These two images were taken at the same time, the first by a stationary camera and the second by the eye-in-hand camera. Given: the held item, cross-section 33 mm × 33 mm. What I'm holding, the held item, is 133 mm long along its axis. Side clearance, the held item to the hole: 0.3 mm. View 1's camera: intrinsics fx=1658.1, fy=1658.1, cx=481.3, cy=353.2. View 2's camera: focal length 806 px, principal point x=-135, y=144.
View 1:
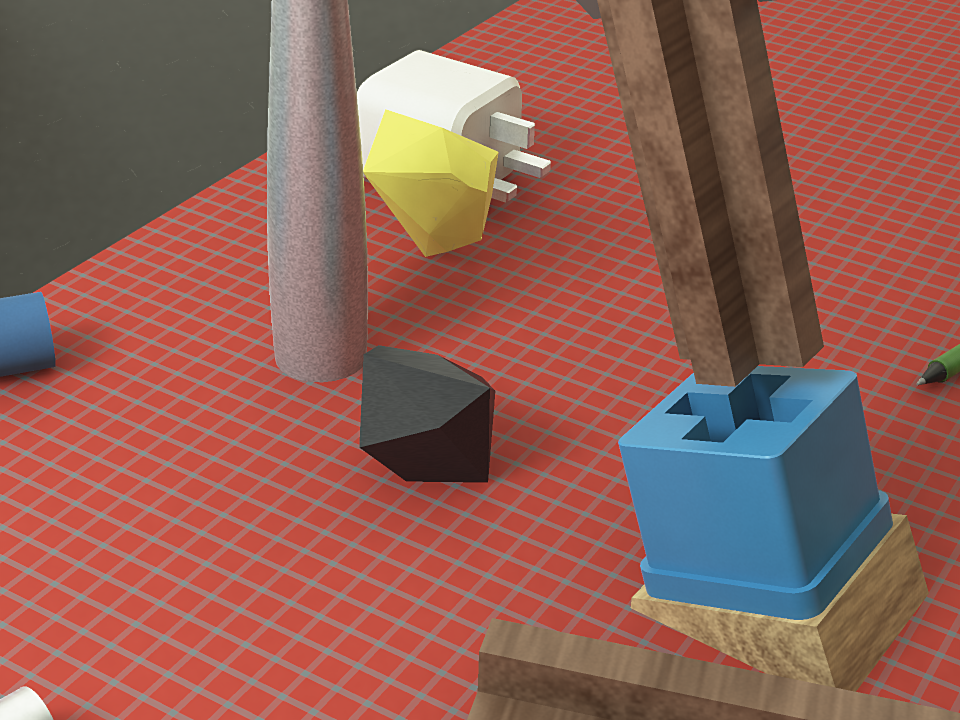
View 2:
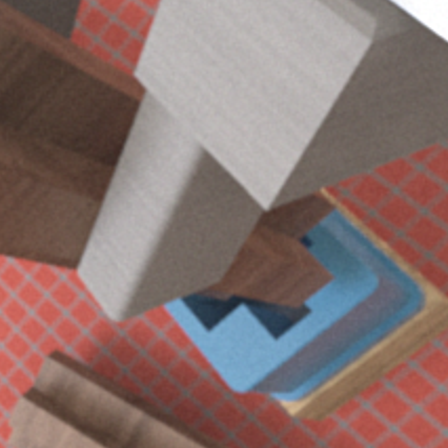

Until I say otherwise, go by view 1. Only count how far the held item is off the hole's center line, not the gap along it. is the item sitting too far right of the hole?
yes
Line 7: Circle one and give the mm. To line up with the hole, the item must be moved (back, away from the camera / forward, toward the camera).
Forward, toward the camera, 8.9 mm
